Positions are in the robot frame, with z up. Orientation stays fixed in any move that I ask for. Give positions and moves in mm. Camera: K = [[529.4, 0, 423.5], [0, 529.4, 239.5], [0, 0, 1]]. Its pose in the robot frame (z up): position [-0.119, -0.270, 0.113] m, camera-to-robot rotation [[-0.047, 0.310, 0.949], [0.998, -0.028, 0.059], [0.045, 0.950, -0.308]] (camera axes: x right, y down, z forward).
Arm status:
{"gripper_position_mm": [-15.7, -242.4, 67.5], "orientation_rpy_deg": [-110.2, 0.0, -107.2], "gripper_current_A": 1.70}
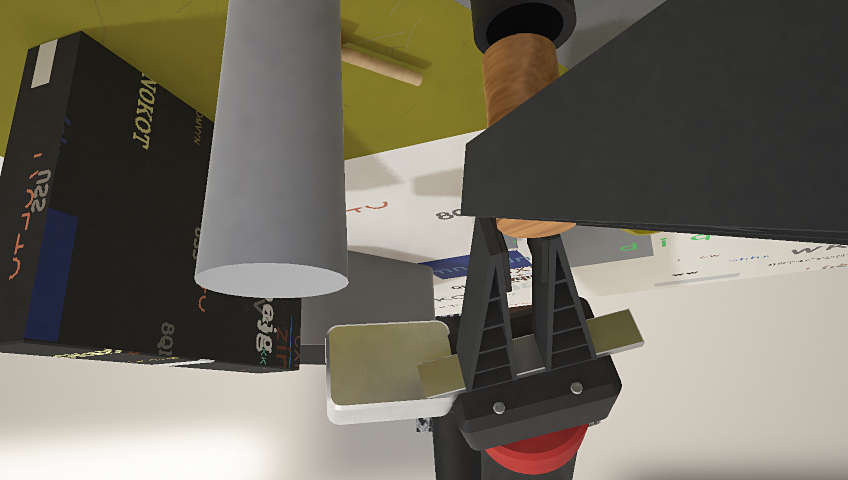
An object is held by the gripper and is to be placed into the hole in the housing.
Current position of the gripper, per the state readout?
[-15.7, -242.4, 67.5]

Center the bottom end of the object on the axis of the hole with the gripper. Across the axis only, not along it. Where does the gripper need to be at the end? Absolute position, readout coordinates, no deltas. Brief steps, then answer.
Now at [-15.7, -242.4, 67.5]
Move by [-3.6, 0.9, 0.0]
x: -15.7 - 3.6 = -19.3
y: -242.4 + 0.9 = -241.5
z: 67.5 + 0.0 = 67.5
Final answer: [-19.3, -241.5, 67.5]

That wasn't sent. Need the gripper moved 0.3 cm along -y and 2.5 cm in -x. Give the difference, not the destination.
[-25.0, -3.0, 0.0]

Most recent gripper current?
1.70 A
